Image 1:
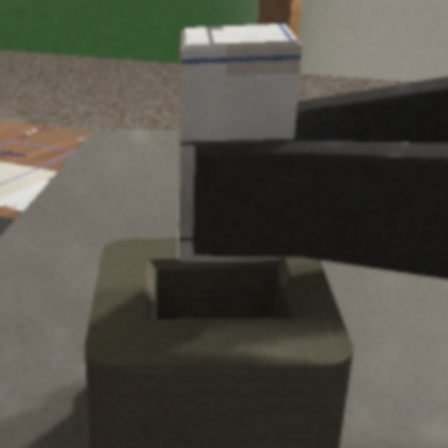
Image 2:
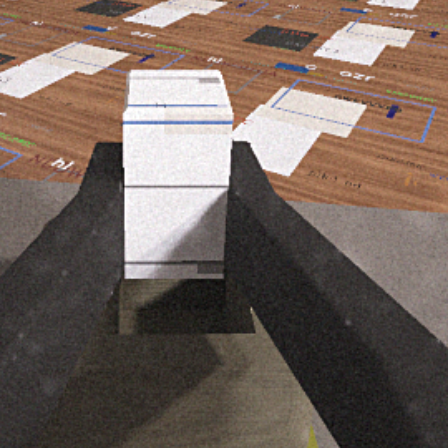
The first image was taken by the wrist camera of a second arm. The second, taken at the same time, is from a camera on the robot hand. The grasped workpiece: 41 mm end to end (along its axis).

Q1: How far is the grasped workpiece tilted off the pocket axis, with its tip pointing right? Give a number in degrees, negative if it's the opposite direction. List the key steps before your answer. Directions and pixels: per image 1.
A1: Tip at [227, 244]
30 mm back along its center line: [234, 97]
If it were straight, that would be at [234, 98]
The difference has a component of 0.5 px right
At about 5.19 px/mm, that's 0.5 / 5.19 = 0.1 mm
Its top leans asin(0.1 / 30) = 0° that way
Answer: 0
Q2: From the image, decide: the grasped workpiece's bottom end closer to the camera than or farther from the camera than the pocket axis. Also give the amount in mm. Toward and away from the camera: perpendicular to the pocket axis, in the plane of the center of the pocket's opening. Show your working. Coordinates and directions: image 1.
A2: Image 1: tip at [227, 244], pocket at [219, 286]
Image 2: tip at [172, 249], pocket at [177, 281]
Let g be the gap along the axis, d the offset away from image 1's camera, and s the offset to the right in image 1
s ≈ 1.4 mm
In image 1 it looks 8.9 mm out along the axis: 0.91 g + 0.41 d = 8.9
In image 2 it looks -1.3 mm across the axis (right is positive): 1.0 d - 0.01 s = -1.3
Solving: g = 10.4 mm, d = -1.3 mm
Answer: Closer, 1.3 mm
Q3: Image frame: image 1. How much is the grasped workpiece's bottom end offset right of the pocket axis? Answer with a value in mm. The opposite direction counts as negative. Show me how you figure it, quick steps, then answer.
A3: Tip at [227, 244], pocket at [219, 286]
Gap along the axis ≈ 10.3 mm
Pushed straight in, it lands at [225, 288]
Its miss has a component of 6.5 px right
Scale that way ≈ 4.53 px/mm
Offset = 6.5 / 4.53 = 1.4 mm
Answer: 1.4
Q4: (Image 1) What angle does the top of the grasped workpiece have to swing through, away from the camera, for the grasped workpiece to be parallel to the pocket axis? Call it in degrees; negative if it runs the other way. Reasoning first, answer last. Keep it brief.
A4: Tip at [227, 244]
30 mm back along its center line: [234, 97]
If it were straight, that would be at [234, 98]
The difference has a component of 0.2 px farther from the camera
At about 1.15 px/mm, that's 0.2 / 1.15 = 0.2 mm
Its top leans asin(0.2 / 30) = 0° that way
Answer: 0
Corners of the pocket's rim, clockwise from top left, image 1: [155, 262], [277, 260], [292, 313], [153, 315]
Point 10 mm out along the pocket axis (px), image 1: [220, 243]
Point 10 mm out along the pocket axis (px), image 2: [177, 247]
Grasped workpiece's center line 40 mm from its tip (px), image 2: [175, 94]
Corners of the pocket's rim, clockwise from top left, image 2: [120, 243], [228, 242], [245, 326], [114, 327]
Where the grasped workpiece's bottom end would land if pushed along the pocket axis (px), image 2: [171, 285]
